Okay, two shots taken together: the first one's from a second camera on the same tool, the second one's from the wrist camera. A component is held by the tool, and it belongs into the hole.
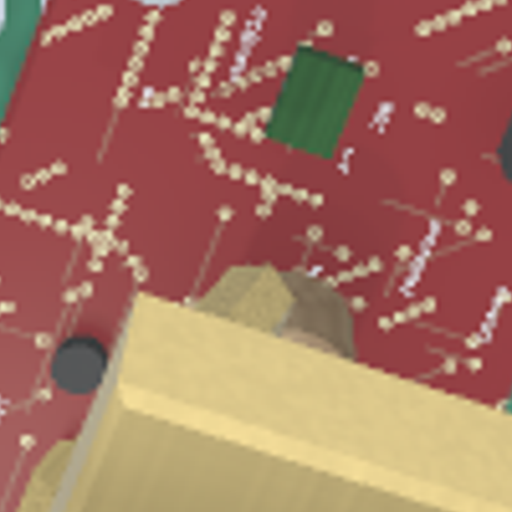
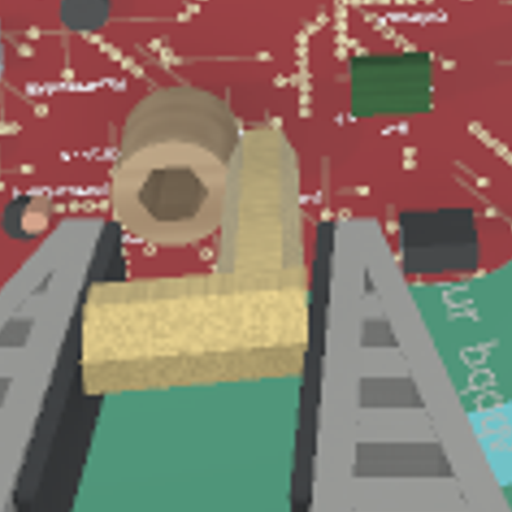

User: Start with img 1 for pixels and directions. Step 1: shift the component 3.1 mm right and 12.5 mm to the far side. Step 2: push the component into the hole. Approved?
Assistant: Not yet. Swing the component's back end 18° right and 8° to the far side, pivoting on its tip. Then make that move, and slide it straight in.
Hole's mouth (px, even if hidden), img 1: (284, 395)
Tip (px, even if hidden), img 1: (257, 298)
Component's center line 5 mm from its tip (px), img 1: (240, 320)
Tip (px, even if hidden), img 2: (262, 157)
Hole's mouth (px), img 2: (172, 194)
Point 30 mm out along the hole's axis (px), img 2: (140, 413)
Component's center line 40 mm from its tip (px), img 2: (258, 325)
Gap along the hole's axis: 3.1 mm
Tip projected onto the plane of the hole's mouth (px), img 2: (263, 140)
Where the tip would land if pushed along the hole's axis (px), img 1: (259, 281)
